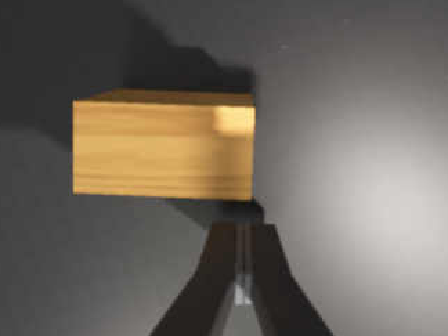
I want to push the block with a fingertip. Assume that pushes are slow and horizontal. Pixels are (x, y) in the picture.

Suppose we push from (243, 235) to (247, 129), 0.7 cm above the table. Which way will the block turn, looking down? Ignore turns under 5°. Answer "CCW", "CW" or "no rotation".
CCW
